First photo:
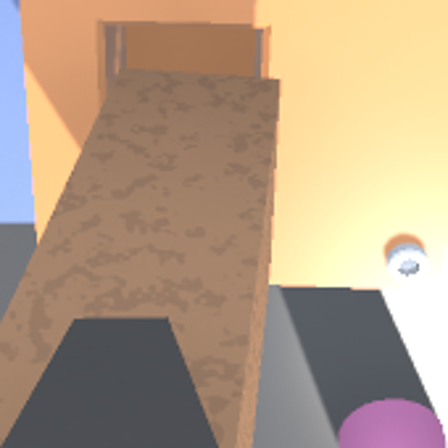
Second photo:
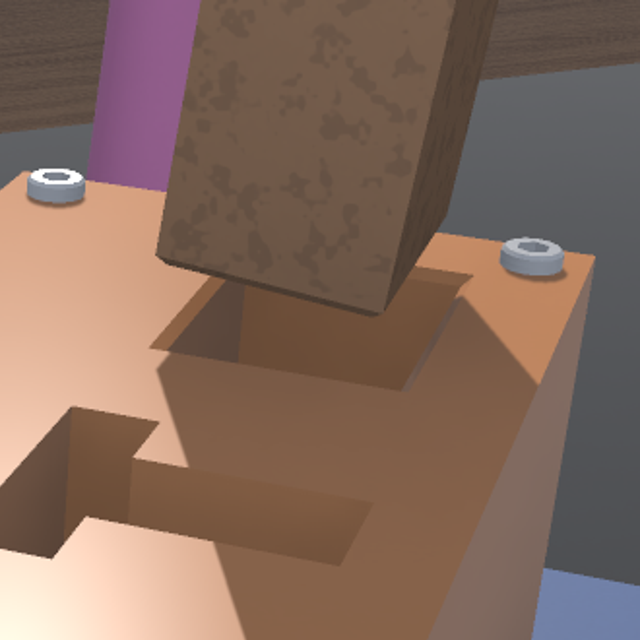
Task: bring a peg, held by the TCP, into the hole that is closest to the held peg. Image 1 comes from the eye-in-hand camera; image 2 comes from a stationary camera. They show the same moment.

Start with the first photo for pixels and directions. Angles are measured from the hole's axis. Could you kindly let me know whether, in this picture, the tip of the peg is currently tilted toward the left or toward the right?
The tip is tilted toward the right.
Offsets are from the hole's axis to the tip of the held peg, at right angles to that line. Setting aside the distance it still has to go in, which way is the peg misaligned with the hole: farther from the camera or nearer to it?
Farther
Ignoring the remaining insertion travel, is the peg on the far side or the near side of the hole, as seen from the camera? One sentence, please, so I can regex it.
It is on the far side.
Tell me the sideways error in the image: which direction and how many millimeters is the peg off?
Right, 2.7 mm
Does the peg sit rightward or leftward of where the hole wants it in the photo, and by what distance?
Rightward, 2.7 mm
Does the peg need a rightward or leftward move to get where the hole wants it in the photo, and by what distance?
Leftward, 2.7 mm
